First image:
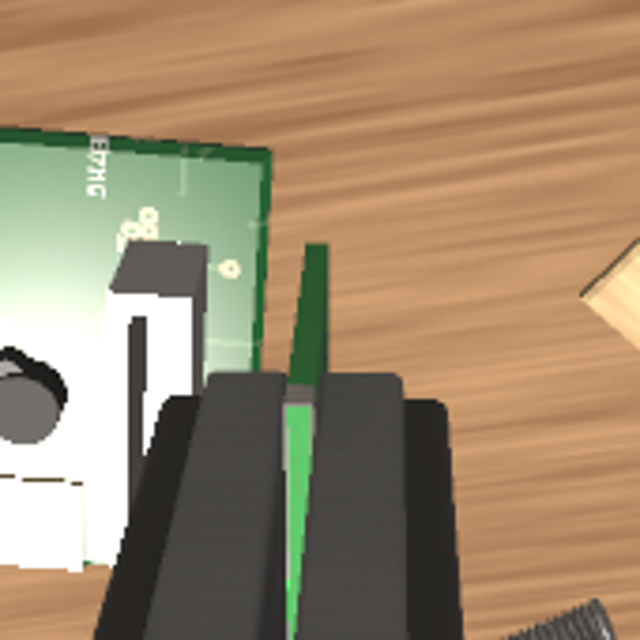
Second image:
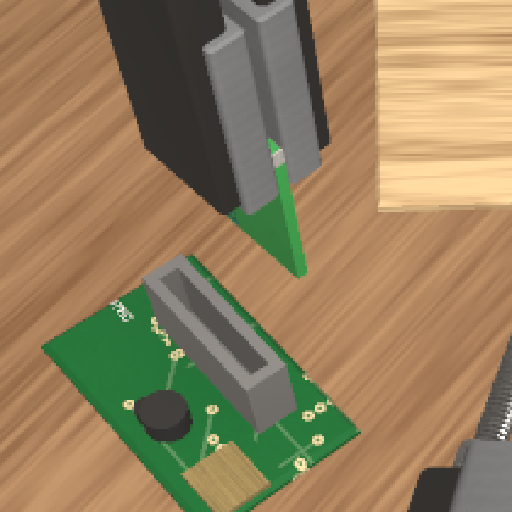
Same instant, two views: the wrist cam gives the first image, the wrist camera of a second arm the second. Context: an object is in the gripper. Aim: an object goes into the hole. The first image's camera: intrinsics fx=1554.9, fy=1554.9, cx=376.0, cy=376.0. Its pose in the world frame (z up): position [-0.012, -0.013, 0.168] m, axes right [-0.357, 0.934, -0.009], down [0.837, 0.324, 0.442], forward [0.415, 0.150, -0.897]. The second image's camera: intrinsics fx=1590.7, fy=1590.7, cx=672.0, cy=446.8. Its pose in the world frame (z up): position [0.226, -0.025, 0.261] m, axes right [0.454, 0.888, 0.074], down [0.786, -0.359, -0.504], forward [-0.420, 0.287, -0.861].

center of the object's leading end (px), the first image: (318, 362)
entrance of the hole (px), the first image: (146, 438)
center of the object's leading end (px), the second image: (257, 236)
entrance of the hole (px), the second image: (213, 320)
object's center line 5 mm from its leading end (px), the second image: (252, 218)
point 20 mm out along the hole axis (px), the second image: (190, 247)
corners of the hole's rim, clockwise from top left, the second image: (158, 278), (177, 267), (268, 363), (249, 376)
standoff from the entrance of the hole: 0.2 mm
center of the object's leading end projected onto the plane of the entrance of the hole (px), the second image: (257, 237)
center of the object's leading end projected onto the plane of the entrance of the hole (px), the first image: (318, 361)
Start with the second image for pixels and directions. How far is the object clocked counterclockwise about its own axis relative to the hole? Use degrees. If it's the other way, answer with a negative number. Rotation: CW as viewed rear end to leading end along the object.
4
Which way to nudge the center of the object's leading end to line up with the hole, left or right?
left
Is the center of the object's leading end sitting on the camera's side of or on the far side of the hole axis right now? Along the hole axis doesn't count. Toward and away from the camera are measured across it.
far side
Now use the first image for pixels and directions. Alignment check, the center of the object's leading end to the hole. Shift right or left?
left
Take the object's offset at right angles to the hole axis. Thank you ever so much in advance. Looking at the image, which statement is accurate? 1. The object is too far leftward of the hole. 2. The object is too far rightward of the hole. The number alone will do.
2
